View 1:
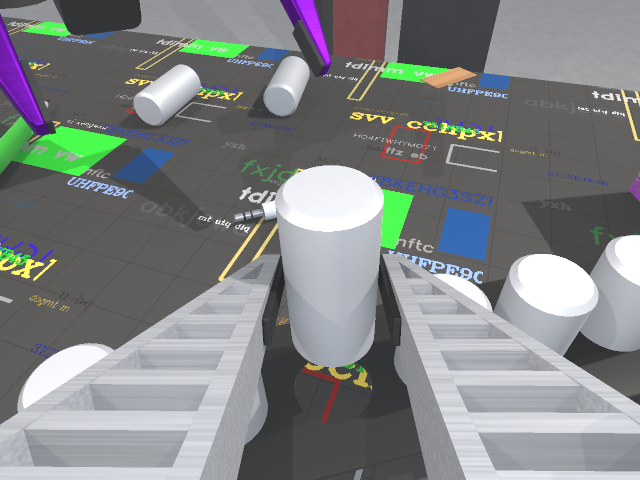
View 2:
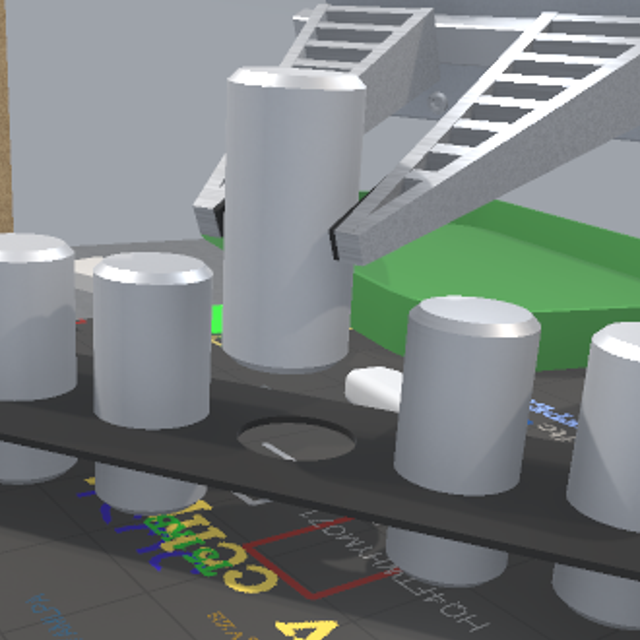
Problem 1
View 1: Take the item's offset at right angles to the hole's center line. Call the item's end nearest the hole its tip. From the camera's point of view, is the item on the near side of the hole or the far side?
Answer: The far side.

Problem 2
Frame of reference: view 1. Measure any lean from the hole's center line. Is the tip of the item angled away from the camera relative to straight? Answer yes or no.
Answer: no

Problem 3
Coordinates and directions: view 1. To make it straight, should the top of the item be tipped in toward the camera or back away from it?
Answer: It should be tipped 2 degrees in toward the camera.

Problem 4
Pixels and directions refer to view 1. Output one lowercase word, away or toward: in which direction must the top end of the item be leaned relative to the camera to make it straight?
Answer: toward
